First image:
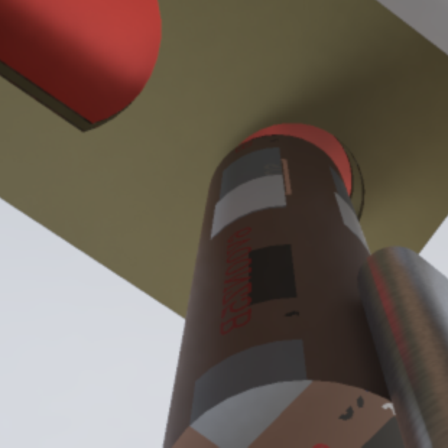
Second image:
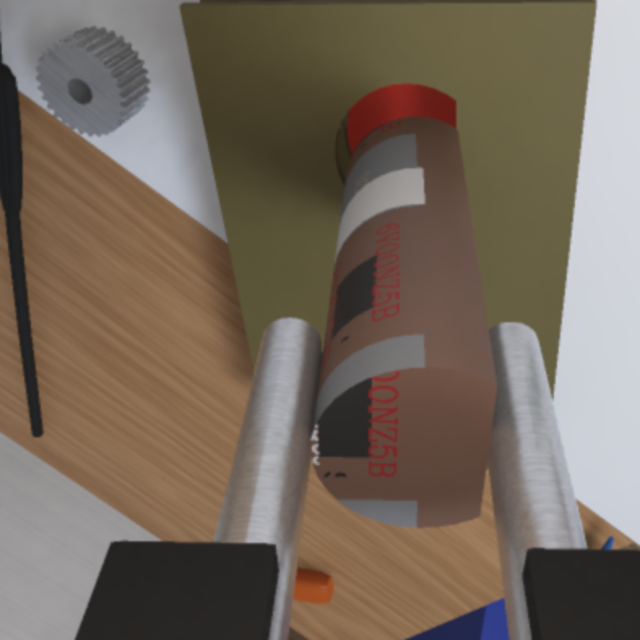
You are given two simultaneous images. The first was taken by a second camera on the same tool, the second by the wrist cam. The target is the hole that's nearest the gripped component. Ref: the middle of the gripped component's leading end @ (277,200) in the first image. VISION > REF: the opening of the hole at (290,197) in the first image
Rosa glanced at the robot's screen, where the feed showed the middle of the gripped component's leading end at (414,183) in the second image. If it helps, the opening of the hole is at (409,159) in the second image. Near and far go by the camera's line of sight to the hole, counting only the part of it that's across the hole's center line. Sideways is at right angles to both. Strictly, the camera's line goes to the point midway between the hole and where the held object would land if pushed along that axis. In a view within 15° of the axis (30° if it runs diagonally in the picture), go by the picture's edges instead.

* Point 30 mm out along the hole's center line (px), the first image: (306,227)
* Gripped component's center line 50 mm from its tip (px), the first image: (284,290)
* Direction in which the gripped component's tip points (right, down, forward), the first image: [0.00, -0.24, 0.97]
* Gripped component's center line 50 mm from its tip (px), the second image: (417,277)
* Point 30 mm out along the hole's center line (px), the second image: (394,208)
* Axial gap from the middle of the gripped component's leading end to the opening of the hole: 7 mm
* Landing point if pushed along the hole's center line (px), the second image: (417,173)
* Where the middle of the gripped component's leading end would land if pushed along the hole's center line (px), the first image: (274,194)

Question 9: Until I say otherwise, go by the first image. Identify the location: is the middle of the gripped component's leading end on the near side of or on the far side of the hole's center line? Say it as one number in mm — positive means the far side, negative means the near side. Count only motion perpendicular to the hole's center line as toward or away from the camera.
-3

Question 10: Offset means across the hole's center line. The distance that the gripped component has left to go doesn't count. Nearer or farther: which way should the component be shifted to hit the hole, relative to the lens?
Farther

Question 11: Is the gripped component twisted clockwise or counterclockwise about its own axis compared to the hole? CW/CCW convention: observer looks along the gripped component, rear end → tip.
Clockwise

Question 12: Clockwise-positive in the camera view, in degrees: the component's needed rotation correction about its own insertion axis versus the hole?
-4°

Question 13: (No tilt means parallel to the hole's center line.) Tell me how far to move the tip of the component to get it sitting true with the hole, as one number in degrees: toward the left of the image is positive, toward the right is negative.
7°

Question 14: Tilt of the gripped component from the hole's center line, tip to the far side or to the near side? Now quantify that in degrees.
Near side, 4 deg

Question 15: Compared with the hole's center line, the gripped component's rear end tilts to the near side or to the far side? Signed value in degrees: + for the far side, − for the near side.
4
